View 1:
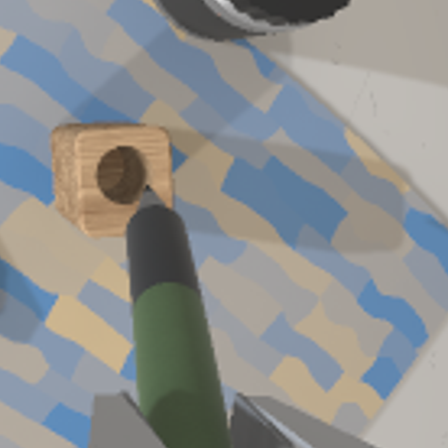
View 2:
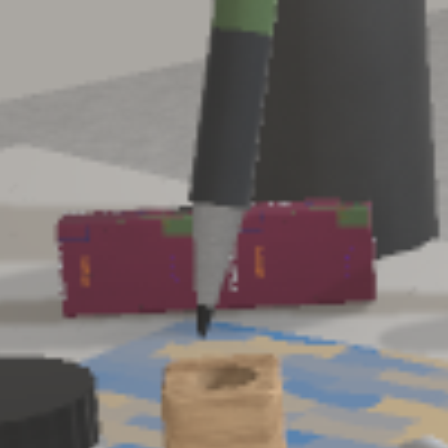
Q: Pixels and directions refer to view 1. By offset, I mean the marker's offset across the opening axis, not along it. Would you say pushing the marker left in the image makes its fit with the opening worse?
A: No

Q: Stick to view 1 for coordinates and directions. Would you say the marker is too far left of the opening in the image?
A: No

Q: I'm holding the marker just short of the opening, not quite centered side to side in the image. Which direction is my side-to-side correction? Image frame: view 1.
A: Leftward.

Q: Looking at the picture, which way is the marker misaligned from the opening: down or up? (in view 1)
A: Down

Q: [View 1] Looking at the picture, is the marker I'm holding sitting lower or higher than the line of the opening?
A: lower

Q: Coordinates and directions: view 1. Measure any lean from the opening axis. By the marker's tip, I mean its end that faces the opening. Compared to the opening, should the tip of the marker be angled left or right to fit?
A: Left.

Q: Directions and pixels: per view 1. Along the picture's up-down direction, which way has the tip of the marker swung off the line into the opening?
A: Upward

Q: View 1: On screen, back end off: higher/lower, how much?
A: Lower, 15°

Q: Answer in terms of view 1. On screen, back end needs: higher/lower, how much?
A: Higher, 15°
